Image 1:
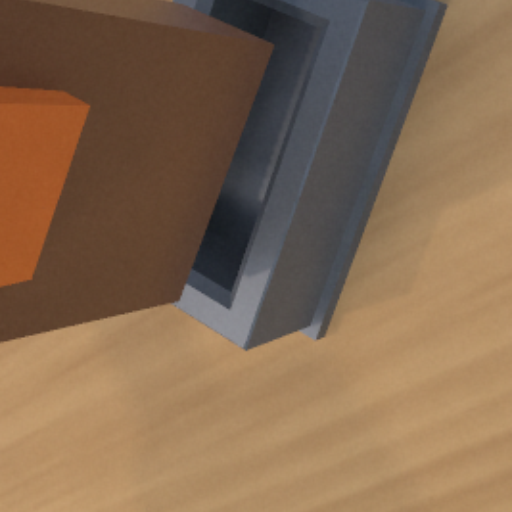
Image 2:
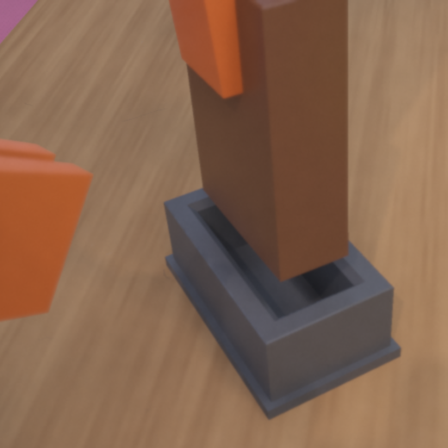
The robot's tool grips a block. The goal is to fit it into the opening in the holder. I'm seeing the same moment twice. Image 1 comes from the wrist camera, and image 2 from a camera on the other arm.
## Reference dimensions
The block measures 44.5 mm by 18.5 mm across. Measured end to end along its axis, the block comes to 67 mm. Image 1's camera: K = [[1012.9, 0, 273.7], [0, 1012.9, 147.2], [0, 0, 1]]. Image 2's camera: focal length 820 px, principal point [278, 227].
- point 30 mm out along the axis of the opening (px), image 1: [98, 147]
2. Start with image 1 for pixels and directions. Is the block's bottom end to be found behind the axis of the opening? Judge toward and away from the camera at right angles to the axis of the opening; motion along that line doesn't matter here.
yes
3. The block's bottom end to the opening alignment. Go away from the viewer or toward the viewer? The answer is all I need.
toward
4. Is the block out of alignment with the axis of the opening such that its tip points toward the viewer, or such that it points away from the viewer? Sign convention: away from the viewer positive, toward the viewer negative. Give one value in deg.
3
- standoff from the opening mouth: 8.3 mm
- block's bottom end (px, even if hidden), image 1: [182, 153]
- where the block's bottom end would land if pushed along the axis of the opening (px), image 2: [273, 245]
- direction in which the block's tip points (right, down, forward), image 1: [0.49, 0.00, 0.87]
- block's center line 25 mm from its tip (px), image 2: [265, 137]
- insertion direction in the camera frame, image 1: [0.53, -0.04, 0.85]
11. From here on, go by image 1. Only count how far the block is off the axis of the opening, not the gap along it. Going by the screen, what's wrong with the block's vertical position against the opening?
It's low
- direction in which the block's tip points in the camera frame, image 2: [0.05, 0.79, 0.61]
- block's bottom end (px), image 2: [271, 221]
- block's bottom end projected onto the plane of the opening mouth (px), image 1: [212, 150]
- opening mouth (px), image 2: [270, 240]
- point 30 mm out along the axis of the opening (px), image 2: [263, 148]
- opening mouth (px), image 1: [218, 140]
